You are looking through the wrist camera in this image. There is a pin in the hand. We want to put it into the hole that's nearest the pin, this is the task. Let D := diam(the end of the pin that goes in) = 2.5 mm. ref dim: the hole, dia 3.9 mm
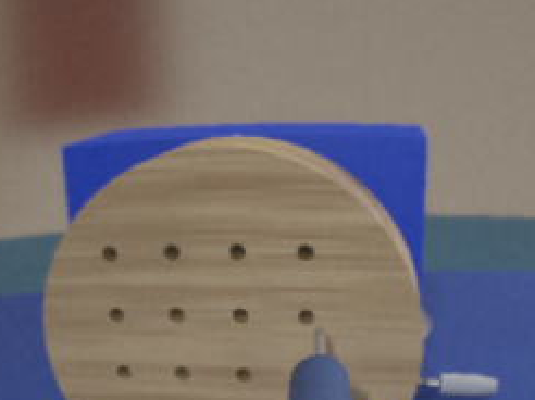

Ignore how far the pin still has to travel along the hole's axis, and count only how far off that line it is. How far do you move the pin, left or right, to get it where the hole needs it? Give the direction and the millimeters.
4 mm left

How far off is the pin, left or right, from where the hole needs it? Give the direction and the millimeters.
4 mm right

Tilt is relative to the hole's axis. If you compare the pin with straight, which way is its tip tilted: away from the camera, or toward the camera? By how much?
Away from the camera, 3 degrees

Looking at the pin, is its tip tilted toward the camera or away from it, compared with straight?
away

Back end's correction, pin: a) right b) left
b
